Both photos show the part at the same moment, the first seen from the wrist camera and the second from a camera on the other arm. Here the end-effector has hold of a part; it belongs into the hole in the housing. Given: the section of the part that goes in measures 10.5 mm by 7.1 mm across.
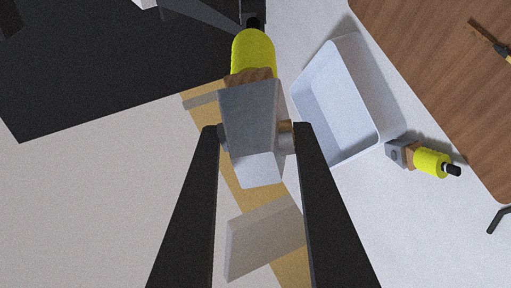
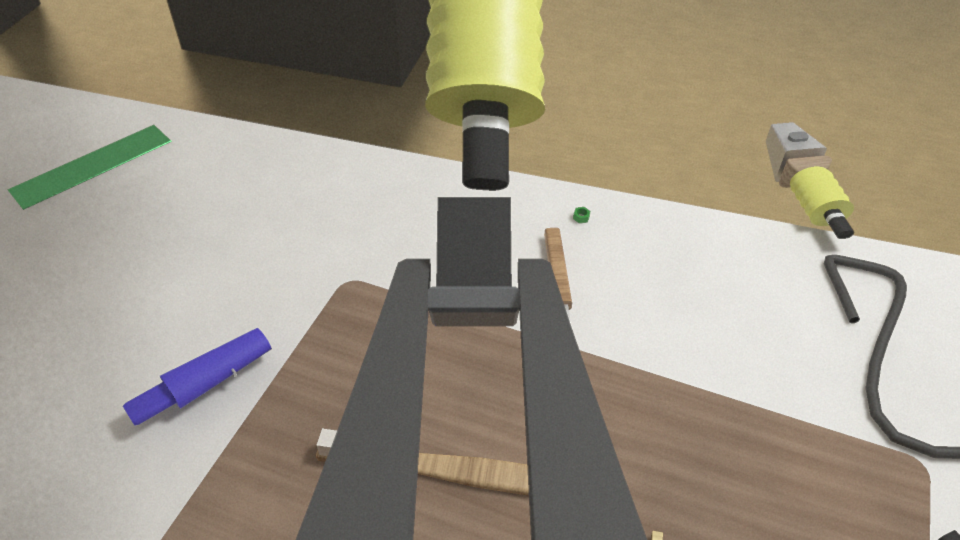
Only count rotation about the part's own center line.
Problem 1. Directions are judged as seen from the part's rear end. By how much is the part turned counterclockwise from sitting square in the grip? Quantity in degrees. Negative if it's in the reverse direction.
11.4
